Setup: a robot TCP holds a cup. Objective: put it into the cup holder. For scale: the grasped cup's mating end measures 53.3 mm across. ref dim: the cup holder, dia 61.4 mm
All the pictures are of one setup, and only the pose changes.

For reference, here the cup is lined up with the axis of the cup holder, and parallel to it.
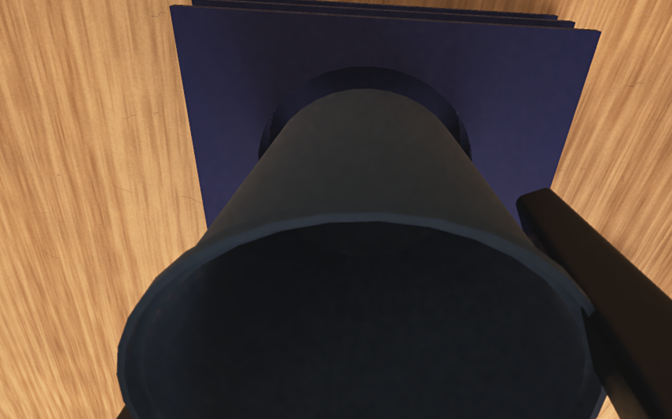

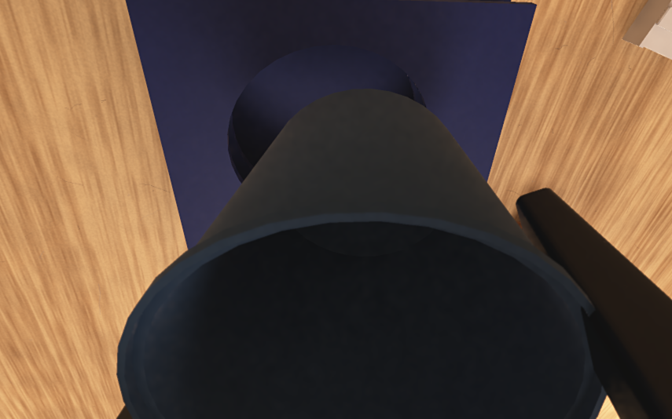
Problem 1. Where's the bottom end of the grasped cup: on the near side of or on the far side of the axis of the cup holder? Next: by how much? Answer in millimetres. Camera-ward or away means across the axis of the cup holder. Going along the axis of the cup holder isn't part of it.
far side, 3.7 mm
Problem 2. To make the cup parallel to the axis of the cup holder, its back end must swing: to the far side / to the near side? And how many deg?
far side, 7°

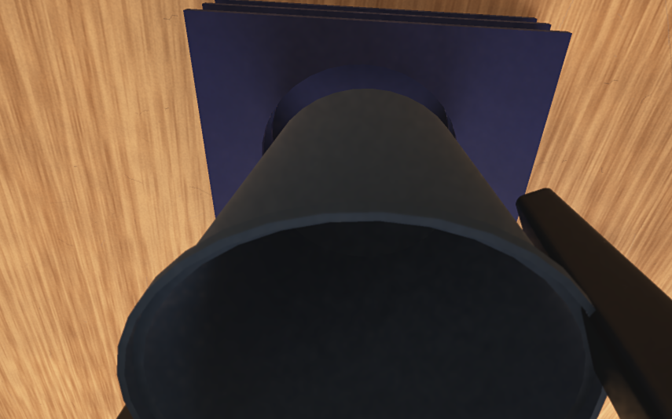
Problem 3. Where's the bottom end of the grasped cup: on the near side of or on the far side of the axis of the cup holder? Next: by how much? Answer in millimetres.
near side, 2.3 mm
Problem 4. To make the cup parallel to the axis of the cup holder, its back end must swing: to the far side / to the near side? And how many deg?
0°

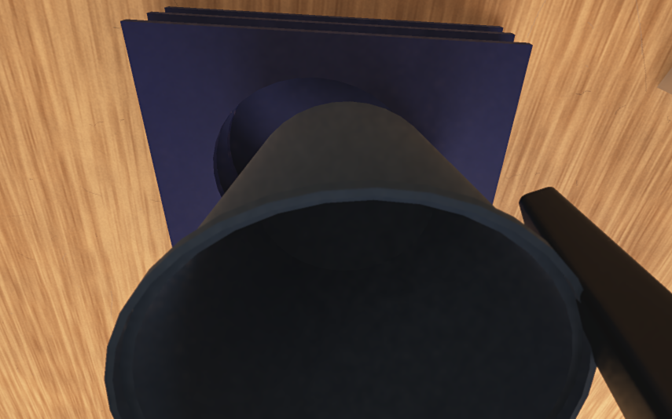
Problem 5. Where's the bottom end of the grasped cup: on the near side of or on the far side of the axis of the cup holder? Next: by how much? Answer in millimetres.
near side, 1.6 mm
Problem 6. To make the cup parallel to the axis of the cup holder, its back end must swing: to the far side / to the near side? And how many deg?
far side, 5°
